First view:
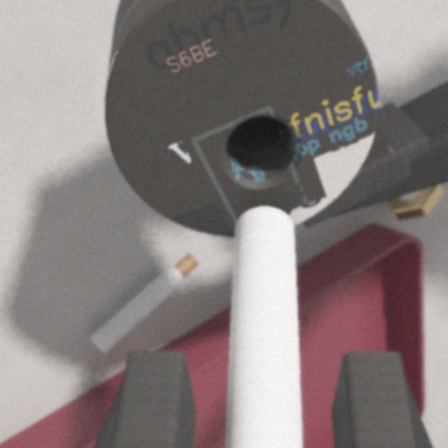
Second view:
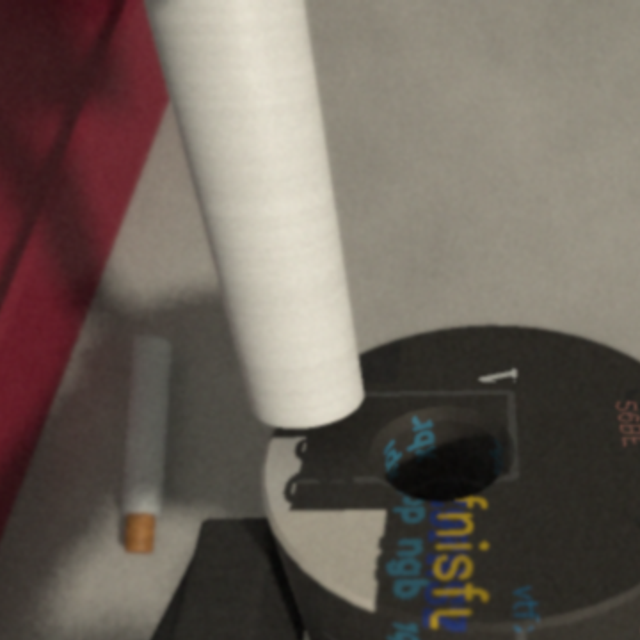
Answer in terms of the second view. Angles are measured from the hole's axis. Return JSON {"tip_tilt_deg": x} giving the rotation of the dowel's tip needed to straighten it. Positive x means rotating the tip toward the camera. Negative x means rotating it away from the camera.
{"tip_tilt_deg": -8}
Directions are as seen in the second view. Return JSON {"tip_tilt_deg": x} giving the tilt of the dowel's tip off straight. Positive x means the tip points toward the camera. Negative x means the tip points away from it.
{"tip_tilt_deg": 8}
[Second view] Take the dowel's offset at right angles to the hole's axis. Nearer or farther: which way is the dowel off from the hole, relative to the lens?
Farther
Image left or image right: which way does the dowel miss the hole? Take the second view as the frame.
Image left
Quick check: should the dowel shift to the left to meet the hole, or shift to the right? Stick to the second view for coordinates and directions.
It should shift to the right.
